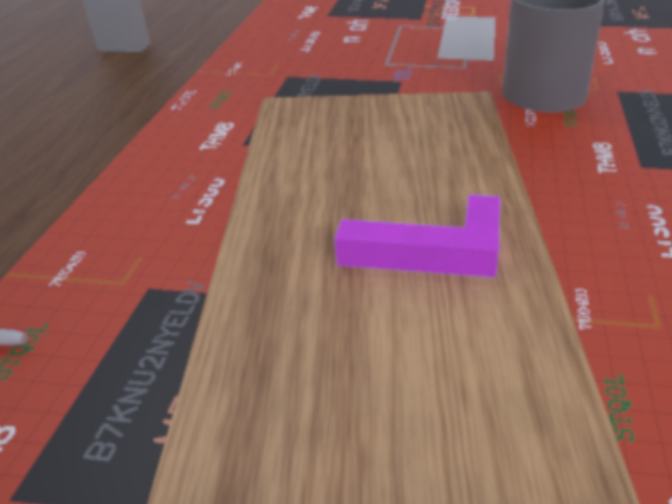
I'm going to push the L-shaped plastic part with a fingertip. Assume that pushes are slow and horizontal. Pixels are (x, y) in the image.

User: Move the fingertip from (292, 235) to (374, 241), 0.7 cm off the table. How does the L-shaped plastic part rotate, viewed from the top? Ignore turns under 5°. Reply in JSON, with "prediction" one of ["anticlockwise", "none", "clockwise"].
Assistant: {"prediction": "none"}
